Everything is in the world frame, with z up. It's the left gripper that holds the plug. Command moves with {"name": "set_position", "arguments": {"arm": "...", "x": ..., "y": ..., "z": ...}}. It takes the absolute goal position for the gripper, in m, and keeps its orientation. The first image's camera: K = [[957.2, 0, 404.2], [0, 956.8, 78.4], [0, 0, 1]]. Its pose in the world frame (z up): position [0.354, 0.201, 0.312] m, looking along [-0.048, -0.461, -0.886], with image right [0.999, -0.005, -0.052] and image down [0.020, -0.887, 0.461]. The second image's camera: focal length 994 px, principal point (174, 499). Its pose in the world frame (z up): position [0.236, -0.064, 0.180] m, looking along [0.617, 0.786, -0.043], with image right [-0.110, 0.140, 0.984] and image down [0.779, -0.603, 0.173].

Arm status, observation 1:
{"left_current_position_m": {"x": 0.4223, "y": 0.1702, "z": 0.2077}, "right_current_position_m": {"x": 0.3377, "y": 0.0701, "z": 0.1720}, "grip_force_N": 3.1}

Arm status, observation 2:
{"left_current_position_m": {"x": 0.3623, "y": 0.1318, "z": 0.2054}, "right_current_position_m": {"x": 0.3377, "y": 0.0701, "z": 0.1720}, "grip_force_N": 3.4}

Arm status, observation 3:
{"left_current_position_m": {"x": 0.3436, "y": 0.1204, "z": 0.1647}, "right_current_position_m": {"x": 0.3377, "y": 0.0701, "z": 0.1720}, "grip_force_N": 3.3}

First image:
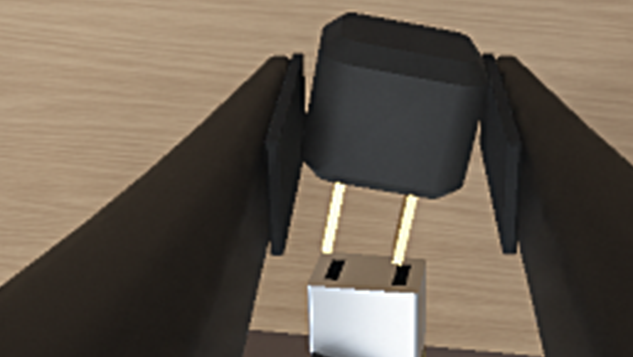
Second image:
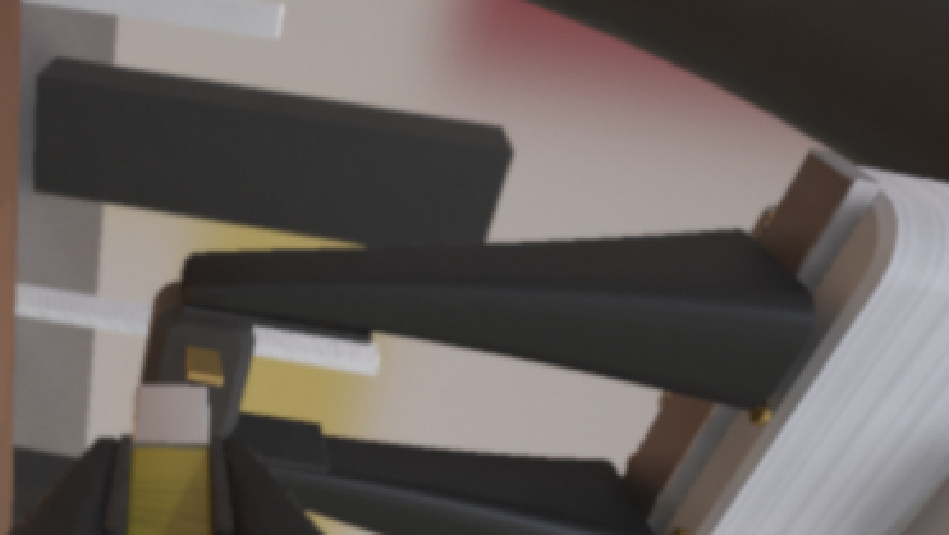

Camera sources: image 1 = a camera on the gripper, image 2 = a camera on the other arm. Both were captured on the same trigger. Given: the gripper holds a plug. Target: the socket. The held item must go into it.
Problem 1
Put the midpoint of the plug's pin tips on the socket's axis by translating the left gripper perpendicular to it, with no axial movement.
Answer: {"name": "set_position", "arguments": {"arm": "left", "x": 0.3442, "y": 0.1197, "z": 0.1596}}

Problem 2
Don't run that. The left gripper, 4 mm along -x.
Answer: {"name": "set_position", "arguments": {"arm": "left", "x": 0.3396, "y": 0.1204, "z": 0.1647}}
